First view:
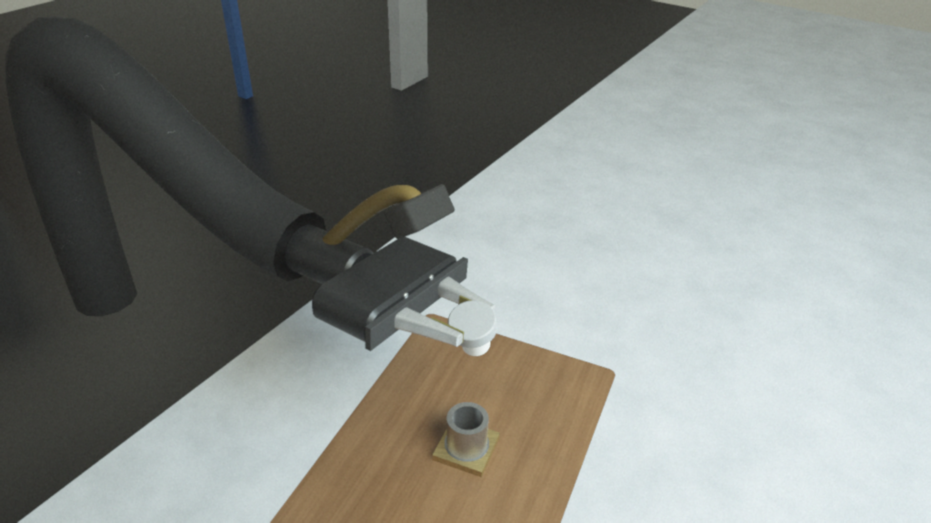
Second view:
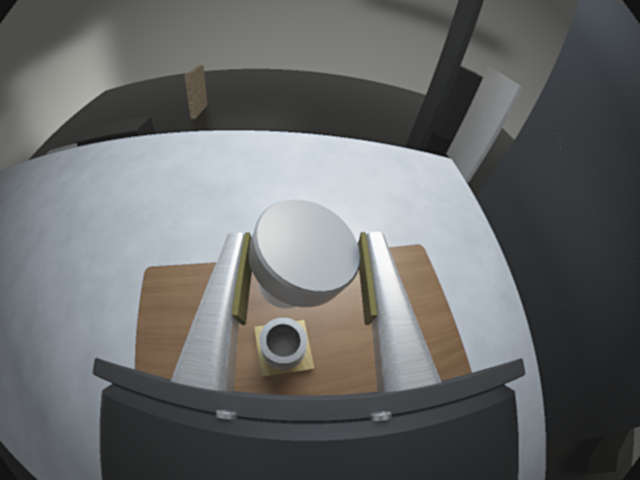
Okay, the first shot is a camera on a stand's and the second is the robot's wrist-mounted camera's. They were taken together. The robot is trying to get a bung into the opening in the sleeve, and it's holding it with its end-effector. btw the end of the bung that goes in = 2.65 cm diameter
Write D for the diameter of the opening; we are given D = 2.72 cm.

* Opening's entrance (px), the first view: (467, 417)
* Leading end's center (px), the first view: (475, 344)
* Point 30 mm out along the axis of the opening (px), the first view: (468, 394)
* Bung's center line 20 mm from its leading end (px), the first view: (473, 329)
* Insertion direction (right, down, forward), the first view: [-0.02, 0.80, 0.60]
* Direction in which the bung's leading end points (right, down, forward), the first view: [0.11, 0.64, 0.76]
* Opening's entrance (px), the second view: (283, 340)
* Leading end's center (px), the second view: (283, 284)
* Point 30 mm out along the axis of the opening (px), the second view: (283, 330)
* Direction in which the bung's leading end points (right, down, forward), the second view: [-0.38, 0.56, 0.73]
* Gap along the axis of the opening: 92.2 mm
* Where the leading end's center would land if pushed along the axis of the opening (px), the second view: (284, 333)
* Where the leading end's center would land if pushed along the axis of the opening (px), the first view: (472, 420)

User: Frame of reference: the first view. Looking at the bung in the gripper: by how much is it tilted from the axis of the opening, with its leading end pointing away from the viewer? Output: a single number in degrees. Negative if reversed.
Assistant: 13

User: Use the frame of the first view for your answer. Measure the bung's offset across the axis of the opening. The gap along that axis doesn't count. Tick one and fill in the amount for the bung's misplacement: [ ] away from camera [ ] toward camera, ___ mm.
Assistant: Toward camera, 3.0 mm

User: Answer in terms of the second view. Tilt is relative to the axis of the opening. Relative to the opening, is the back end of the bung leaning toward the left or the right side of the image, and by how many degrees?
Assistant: Toward the right side, 15 degrees

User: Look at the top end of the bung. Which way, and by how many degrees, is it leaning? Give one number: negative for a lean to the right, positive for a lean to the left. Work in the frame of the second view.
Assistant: -15°
